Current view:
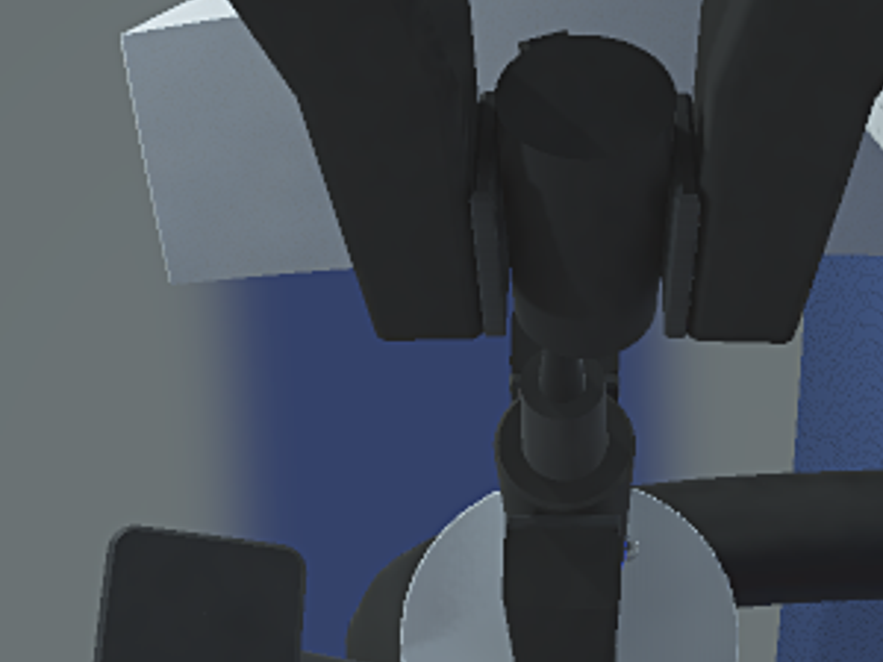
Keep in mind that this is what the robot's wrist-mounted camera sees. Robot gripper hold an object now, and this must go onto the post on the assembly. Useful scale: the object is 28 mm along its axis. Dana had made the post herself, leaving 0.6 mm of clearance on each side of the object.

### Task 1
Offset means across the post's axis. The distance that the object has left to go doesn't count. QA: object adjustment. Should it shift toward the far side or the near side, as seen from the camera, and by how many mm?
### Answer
Near side, 1.3 mm
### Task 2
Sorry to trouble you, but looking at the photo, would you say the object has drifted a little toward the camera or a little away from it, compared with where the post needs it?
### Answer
away
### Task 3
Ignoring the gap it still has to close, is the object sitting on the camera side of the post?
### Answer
No
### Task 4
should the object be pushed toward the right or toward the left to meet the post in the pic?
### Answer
toward the left
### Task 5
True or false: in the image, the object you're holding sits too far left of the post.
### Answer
False
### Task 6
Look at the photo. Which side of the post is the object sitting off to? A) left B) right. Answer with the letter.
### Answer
B
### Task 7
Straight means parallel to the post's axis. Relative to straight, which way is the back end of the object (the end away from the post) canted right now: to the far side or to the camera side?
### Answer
Far side
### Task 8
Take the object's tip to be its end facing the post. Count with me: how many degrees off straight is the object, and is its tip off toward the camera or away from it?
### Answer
2.7 degrees, toward the camera.
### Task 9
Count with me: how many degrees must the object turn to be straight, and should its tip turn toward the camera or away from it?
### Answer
2.7 degrees, away from the camera.
